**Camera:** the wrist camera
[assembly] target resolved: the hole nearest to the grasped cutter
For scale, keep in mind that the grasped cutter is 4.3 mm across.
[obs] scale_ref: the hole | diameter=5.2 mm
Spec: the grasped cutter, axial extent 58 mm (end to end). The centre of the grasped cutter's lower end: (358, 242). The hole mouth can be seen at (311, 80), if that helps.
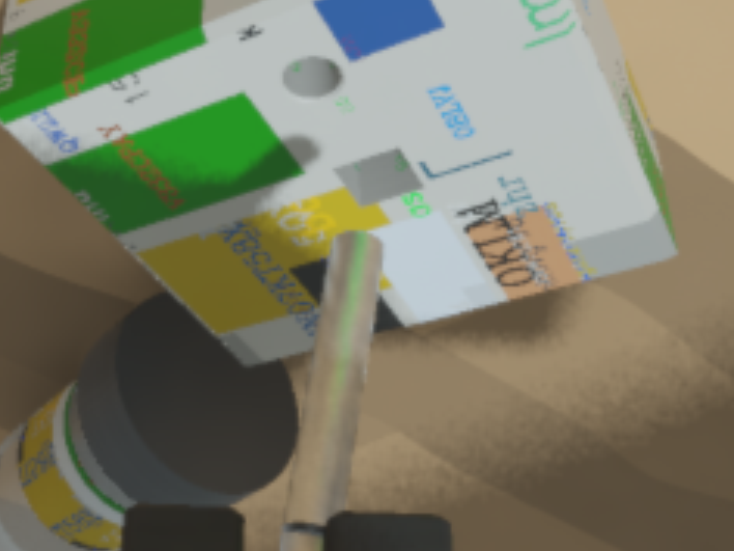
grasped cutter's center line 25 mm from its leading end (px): (311, 527)
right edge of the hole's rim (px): (341, 78)
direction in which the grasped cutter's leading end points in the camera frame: [0.21, -0.87, 0.45]
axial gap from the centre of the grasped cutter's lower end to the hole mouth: 17.3 mm
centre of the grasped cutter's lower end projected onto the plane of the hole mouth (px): (353, 84)

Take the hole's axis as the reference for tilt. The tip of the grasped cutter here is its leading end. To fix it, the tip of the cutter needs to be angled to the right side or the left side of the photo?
It needs to be angled to the left side.

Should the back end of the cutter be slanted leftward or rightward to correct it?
It should be slanted rightward.

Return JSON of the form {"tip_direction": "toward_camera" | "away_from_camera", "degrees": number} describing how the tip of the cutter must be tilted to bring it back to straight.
{"tip_direction": "away_from_camera", "degrees": 2}

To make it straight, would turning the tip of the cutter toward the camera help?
No

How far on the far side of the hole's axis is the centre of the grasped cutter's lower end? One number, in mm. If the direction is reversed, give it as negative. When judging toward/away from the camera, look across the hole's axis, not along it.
0.8

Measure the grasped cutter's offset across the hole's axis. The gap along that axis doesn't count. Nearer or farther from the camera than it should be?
farther

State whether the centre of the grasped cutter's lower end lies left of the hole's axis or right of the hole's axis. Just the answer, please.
right

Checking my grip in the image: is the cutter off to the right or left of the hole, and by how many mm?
Right, 3.6 mm
